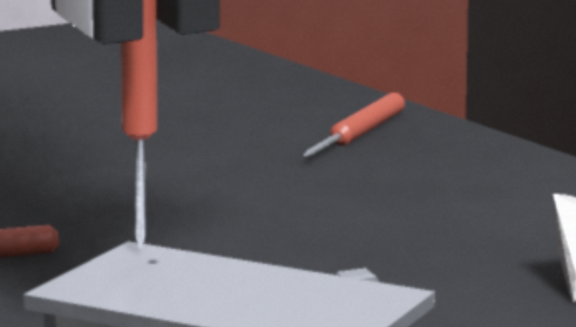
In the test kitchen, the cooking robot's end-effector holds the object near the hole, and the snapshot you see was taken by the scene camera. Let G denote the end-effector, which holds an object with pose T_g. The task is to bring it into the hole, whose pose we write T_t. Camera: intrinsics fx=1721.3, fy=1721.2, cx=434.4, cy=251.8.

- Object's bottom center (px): (140, 248)
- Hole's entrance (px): (152, 261)
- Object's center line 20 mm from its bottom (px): (139, 163)
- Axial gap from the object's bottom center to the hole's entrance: 1.3 mm
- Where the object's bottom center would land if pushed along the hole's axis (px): (140, 254)
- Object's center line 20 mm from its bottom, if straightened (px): (136, 160)

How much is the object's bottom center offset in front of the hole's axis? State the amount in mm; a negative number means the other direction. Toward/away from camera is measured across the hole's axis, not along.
-5.5

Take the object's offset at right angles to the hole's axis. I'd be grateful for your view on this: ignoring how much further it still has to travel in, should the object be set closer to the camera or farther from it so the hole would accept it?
closer

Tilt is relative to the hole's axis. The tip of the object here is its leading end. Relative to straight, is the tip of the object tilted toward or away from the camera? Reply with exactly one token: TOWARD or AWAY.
AWAY

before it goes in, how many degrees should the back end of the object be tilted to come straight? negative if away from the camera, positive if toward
-6°

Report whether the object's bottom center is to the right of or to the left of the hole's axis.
Left

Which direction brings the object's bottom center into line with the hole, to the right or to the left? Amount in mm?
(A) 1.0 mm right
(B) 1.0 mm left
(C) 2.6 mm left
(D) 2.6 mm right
D

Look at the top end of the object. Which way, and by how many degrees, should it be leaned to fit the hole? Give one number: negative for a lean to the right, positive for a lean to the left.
+2°

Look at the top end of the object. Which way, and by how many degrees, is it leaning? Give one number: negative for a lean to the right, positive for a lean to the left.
-2°
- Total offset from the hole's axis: 6.1 mm
